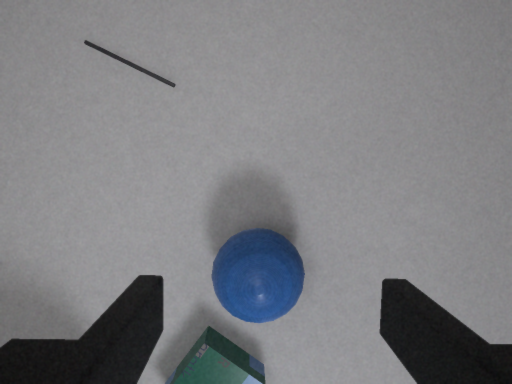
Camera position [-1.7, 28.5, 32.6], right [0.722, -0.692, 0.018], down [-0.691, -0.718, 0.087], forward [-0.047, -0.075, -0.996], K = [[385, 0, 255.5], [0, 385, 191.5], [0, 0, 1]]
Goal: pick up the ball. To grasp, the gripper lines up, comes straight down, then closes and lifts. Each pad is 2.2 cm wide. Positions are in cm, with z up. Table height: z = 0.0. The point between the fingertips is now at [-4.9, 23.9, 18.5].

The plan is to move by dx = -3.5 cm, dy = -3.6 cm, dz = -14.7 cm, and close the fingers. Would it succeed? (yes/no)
yes

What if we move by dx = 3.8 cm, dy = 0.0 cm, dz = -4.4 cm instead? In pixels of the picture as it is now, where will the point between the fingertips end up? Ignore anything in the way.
[323, 218]

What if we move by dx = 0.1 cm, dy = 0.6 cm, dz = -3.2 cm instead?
[260, 268]

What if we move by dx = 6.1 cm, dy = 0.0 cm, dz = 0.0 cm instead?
[392, 193]

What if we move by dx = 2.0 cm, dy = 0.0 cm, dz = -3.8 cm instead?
[297, 246]

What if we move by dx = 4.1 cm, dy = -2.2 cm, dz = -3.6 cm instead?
[362, 249]

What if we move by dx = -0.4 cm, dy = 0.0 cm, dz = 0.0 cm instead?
[265, 312]

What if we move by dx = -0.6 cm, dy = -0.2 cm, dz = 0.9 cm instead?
[266, 331]
